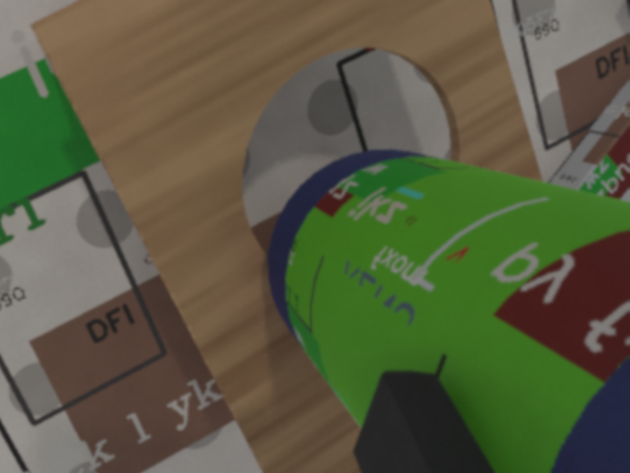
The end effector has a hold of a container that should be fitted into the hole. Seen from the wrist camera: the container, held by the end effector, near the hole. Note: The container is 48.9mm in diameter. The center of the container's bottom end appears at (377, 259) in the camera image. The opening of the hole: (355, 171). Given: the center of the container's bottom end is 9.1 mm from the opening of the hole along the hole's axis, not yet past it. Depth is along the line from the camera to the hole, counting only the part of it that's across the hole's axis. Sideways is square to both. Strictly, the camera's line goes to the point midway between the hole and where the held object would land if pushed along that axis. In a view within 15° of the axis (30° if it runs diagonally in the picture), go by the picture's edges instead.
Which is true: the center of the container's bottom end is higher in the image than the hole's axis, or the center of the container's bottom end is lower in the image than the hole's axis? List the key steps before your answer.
Leading end at (377, 259), hole at (355, 171)
Gap along the axis ≈ 9.1 mm
Pushed straight in, it lands at (350, 243)
Its miss has a component of 67.6 px down in the image
Scale that way ≈ 4.34 px/mm
Offset = 67.6 / 4.34 = 15.6 mm
Final answer: Lower

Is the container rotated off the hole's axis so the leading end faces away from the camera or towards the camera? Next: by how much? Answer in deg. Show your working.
If it were straight, the container would be seen about 45° from end-on
It's seen about 31° from end-on
Its back end leans 45 - 31 = 14° towards the camera, so its leading end points away from the camera
Final answer: Away, 14°

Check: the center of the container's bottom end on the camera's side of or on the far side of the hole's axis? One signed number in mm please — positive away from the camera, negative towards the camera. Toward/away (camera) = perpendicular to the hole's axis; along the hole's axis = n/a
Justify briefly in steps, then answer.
Leading end at (377, 259), hole at (355, 171)
Gap along the axis ≈ 9.1 mm
Pushed straight in, it lands at (350, 243)
Its miss has a component of 28.2 px away from the camera
Scale that way ≈ 3.64 px/mm
Offset = 28.2 / 3.64 = 7.7 mm
Final answer: 7.7
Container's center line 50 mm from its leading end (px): (577, 391)
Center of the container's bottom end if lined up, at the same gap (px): (383, 182)
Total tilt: 13°
